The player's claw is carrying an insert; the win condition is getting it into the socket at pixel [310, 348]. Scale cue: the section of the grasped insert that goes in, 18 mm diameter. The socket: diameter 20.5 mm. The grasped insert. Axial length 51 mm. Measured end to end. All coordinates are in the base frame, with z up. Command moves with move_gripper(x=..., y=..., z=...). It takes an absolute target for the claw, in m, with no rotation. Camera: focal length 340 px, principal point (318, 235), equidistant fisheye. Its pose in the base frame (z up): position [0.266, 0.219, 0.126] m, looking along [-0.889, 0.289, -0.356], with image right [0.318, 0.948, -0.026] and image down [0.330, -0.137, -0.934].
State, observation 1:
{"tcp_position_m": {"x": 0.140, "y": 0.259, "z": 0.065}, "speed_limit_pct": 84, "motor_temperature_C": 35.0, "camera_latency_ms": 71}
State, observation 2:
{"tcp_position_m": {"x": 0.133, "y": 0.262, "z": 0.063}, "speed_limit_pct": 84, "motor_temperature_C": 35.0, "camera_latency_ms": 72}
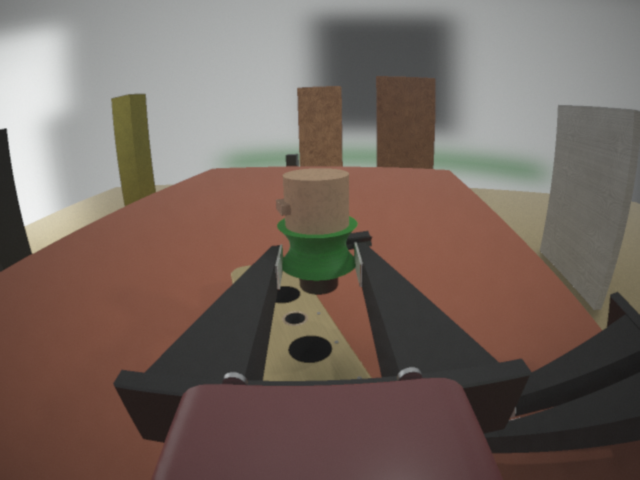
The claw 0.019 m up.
move_gripper(x=0.133, y=0.262, z=0.082)
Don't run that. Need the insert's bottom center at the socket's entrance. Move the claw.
move_gripper(x=0.145, y=0.253, z=0.037)
